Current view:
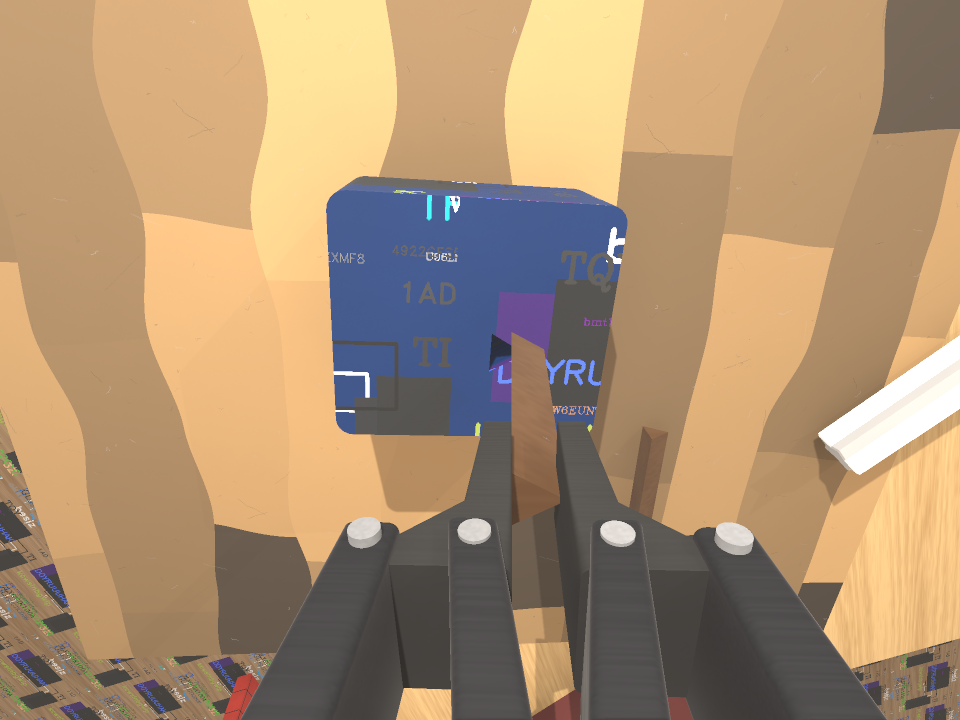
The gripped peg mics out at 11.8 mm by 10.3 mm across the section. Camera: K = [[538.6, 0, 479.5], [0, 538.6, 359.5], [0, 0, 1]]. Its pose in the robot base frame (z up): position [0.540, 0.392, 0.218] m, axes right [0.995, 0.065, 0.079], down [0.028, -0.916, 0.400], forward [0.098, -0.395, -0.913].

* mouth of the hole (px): (502, 353)
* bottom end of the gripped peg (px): (522, 349)
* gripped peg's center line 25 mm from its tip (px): (524, 382)
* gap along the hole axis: 13.5 mm
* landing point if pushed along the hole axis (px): (516, 334)
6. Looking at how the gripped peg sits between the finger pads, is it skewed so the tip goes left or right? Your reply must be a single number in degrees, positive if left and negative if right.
0
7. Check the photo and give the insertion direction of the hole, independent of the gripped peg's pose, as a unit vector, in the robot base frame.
[0.00, 0.00, -1.00]
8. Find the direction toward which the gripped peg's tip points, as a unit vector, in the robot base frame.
[0.13, -0.01, -0.99]
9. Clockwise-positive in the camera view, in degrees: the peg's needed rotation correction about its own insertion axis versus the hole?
5°
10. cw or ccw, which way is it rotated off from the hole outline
ccw
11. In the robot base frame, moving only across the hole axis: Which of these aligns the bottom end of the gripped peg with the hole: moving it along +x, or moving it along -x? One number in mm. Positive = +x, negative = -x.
-4.3
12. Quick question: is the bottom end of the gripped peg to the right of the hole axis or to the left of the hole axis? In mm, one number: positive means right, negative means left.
6.7
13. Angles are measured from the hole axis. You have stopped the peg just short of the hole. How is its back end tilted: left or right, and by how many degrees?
Left, 7°
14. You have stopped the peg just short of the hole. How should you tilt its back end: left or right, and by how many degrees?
Right, 7°
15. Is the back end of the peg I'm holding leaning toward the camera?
Yes.
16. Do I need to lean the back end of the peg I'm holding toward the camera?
No.
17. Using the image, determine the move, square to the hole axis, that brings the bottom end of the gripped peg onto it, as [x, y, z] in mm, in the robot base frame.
[-4.3, -7.2, 0.0]
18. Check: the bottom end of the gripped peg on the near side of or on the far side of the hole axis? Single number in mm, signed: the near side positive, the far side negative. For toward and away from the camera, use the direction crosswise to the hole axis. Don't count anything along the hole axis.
5.0
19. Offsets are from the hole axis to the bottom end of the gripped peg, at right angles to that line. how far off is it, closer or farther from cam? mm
closer, 5.0 mm
